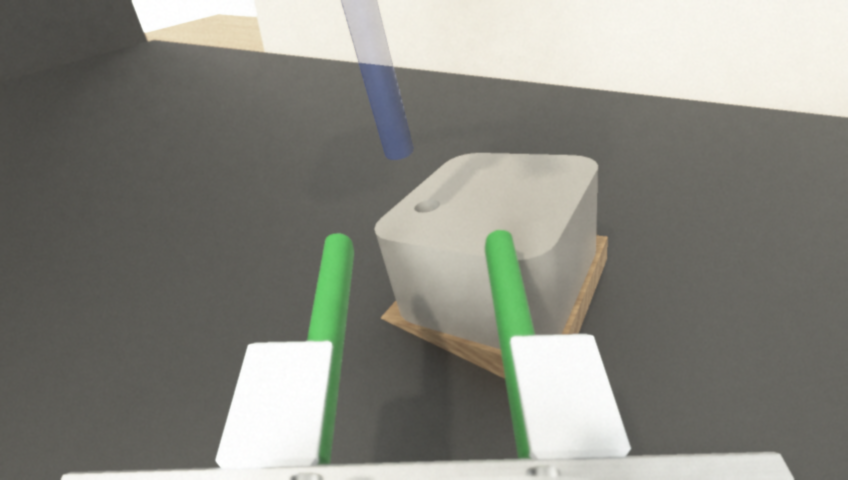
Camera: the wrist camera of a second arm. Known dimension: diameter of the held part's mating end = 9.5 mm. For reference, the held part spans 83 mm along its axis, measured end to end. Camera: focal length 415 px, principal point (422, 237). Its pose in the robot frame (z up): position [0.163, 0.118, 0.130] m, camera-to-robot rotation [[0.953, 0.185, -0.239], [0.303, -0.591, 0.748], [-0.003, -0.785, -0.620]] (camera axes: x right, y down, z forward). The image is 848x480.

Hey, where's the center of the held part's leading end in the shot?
(400, 154)

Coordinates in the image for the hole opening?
(427, 206)

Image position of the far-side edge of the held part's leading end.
(399, 149)

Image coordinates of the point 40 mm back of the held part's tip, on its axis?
(364, 19)

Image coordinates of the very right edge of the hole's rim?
(439, 203)

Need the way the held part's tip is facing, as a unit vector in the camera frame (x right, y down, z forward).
[0.21, 0.81, 0.55]

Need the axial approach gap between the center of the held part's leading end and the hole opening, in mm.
26.3 mm

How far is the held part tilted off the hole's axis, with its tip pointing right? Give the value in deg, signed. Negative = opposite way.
1

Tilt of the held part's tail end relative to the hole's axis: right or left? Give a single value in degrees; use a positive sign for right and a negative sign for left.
-1

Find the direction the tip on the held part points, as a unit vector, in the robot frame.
[0.22, 0.00, -0.98]

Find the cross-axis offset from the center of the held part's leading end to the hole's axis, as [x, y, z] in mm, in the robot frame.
[0.1, 12.6, -0.7]

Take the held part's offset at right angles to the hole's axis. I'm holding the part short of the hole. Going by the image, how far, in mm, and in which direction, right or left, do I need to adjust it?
5.2 mm, right

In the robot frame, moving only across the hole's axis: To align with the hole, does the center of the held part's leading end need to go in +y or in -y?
+y

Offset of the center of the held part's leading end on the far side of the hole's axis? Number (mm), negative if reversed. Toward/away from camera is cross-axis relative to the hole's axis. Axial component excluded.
-11.5

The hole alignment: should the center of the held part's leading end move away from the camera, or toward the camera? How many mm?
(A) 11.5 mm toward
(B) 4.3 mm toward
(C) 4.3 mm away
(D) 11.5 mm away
D
